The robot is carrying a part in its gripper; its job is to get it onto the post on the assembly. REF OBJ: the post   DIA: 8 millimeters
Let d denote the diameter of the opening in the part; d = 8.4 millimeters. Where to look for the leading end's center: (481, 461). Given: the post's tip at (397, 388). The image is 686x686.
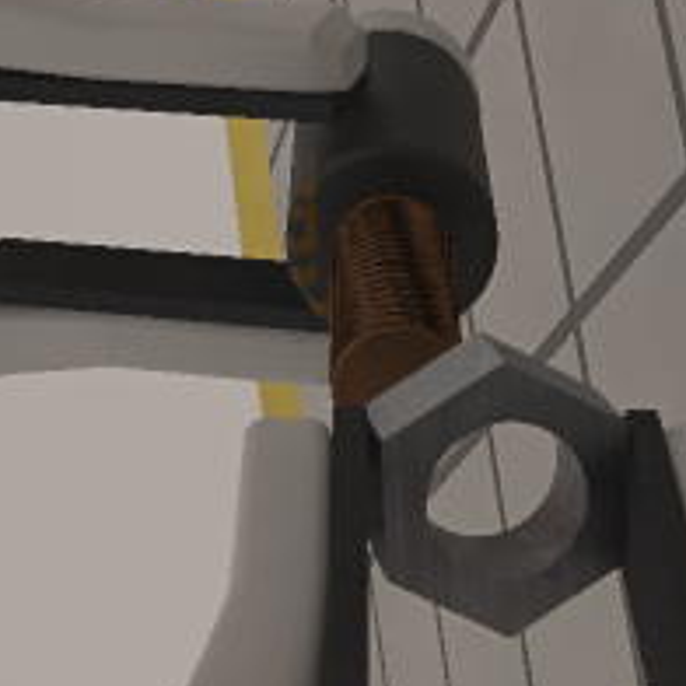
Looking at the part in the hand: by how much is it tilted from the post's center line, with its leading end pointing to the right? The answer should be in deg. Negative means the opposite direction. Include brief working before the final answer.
Leading end at (481, 461)
10 mm back along its center line: (520, 522)
If it were straight, that would be at (491, 556)
The difference has a component of 31.2 px to the right
At about 20.04 px/mm, that's 31.2 / 20.04 = 1.6 mm
Its back end leans asin(1.6 / 10) = 9° that way, so its leading end points to the left
So: -9
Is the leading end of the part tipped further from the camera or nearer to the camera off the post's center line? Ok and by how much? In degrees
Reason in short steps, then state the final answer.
Leading end at (481, 461)
10 mm back along its center line: (520, 522)
If it were straight, that would be at (491, 556)
The difference has a component of 29.8 px nearer to the camera
At about 17.63 px/mm, that's 29.8 / 17.63 = 1.7 mm
Its back end leans asin(1.7 / 10) = 10° that way, so its leading end points further from the camera
So: further, 10°
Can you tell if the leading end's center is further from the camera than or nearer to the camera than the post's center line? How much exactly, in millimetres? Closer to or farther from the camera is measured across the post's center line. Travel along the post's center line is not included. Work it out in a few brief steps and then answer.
Leading end at (481, 461), post at (397, 388)
Gap along the axis ≈ 7.3 mm
Pushed straight on, it lands at (474, 401)
Its miss has a component of 19.2 px further from the camera
Scale that way ≈ 15.75 px/mm
Offset = 19.2 / 15.75 = 1.2 mm
So: further, 1.2 mm
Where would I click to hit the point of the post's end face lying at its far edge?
(402, 447)
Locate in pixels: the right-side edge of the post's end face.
(464, 383)
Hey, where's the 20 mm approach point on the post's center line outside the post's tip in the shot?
(405, 569)
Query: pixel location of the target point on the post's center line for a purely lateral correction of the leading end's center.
(400, 447)
